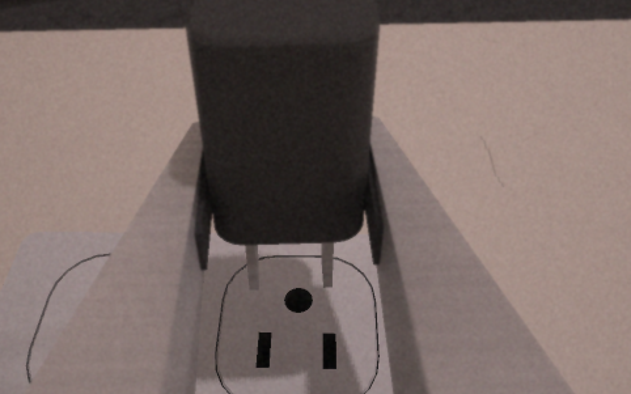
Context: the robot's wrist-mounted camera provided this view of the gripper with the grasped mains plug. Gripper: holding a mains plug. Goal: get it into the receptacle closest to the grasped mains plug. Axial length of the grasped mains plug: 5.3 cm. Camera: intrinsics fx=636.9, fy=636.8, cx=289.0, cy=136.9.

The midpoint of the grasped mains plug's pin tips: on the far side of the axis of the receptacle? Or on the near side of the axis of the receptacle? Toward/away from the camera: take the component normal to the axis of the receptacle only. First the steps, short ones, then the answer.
Tip at [289, 252], receptacle at [297, 326]
Gap along the axis ≈ 19.7 mm
Pushed straight in, it lands at [293, 309]
Its miss has a component of 17.1 px to the far side
Scale that way ≈ 4.47 px/mm
Offset = 17.1 / 4.47 = 3.8 mm
=> Far side
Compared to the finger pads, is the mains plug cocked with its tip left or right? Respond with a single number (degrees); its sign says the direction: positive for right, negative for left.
0
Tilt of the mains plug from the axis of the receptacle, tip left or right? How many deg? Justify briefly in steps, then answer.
Tip at [289, 252]
50 mm back along its center line: [282, 6]
If it were straight, that would be at [273, 20]
The difference has a component of 10.3 px right
At about 7.74 px/mm, that's 10.3 / 7.74 = 1.3 mm
Its top leans asin(1.3 / 50) = 1° that way, so its tip points left
=> 1° left
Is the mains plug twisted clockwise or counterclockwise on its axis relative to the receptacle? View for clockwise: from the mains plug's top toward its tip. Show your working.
Across its tip, its midline runs from [250, 253] to [328, 251]
Matched to the receptacle, that would run from [250, 251] to [328, 253]
So it's rolled about 4° counterclockwise
=> Counterclockwise
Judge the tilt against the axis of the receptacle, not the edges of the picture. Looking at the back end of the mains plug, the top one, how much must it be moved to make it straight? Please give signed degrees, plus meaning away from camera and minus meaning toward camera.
-4°
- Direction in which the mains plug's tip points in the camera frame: [0.02, 0.76, 0.65]
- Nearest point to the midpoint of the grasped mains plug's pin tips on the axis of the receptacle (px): [293, 269]
